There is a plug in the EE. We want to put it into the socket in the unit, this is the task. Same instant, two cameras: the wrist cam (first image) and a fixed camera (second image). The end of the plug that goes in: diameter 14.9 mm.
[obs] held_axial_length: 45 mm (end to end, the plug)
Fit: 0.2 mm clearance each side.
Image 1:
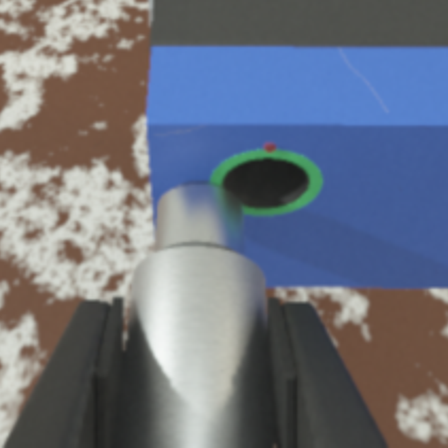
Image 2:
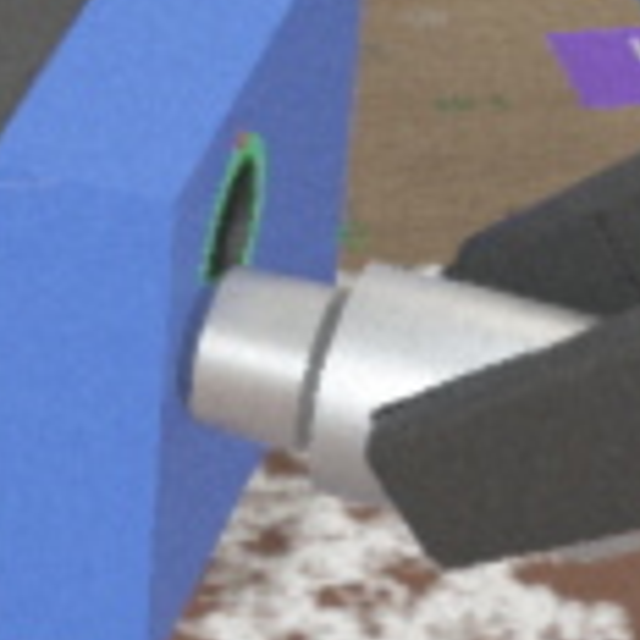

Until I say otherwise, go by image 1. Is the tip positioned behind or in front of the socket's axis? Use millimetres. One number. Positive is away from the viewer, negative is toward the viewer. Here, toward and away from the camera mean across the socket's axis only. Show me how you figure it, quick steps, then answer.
Image 1: tip at [200, 197], socket at [265, 184]
Image 2: tip at [195, 339], socket at [231, 239]
Let g be the gap along the axis, d the offset away from image 1's camera, and s the offset to the right in image 1
s ≈ -11.4 mm
In image 1 it looks 1.4 mm out along the axis: 0.84 g + 0.54 d + 0.03 s = 1.4
In image 2 it looks 9.2 mm across the axis (down is positive): 0.79 d - 0.62 s = 9.2
Solving: g = 0.3 mm, d = 2.7 mm
Answer: 2.7
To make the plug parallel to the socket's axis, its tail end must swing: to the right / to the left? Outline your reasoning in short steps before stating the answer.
Tip at [200, 197]
30 mm back along its center line: [195, 403]
If it were straight, that would be at [202, 402]
The difference has a component of 7.0 px to the left
At about 7.36 px/mm, that's 7.0 / 7.36 = 1.0 mm
Its tail end leans asin(1.0 / 30) = 2° that way, so its tip points to the right
Answer: Right
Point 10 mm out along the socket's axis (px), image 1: [271, 241]
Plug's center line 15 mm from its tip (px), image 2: [357, 380]
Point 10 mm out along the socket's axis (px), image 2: [338, 263]
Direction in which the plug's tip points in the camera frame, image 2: [-0.93, -0.26, 0.24]
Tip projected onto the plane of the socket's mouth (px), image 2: [192, 339]
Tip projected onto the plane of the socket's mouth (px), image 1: [200, 195]
